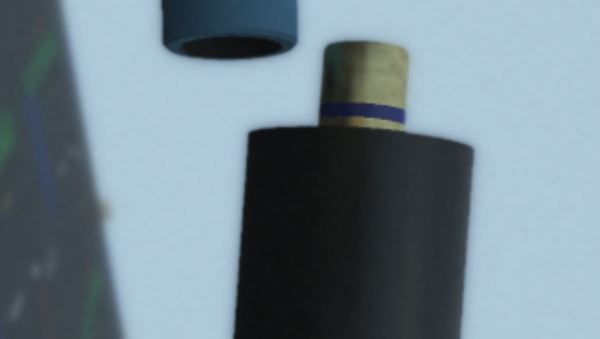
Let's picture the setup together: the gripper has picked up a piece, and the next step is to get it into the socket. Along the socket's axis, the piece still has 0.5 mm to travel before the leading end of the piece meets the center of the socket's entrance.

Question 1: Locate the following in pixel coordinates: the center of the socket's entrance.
(230, 48)
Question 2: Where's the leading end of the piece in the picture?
(366, 49)
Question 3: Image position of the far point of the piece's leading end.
(364, 58)
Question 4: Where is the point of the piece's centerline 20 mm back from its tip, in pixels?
(349, 292)
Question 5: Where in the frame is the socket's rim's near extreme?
(226, 36)
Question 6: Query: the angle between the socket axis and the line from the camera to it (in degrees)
78°
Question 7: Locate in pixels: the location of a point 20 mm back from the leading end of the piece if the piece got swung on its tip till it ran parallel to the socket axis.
(374, 293)
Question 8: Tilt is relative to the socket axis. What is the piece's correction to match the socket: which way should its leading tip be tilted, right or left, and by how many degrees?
Left, 6 degrees
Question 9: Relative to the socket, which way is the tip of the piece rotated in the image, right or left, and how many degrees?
Right, 6 degrees
